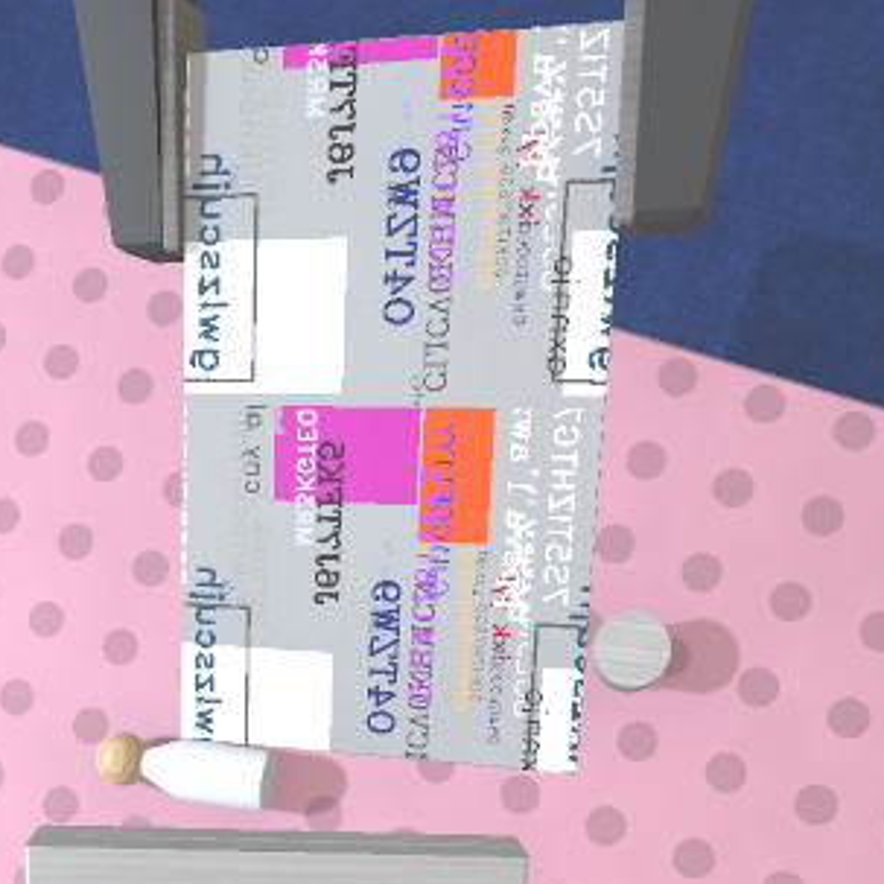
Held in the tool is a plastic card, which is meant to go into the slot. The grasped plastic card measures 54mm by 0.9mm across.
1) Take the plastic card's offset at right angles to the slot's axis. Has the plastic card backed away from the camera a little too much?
Yes
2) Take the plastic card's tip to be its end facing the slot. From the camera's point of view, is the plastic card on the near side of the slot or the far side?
The far side.
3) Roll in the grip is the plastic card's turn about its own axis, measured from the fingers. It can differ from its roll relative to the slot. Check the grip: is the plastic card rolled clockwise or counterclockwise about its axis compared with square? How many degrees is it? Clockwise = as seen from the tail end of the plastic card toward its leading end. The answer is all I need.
3.5 degrees counterclockwise
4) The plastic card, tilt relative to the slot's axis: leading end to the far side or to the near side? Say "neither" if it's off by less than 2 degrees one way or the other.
neither
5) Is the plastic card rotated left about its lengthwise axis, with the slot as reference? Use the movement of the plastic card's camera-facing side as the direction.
yes
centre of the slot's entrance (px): (279, 840)
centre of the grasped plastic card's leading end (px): (370, 755)
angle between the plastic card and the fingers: 1.9 degrees
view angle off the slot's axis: 75.1 degrees
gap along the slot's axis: 11.0 mm
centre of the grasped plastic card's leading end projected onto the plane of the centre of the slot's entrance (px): (366, 835)
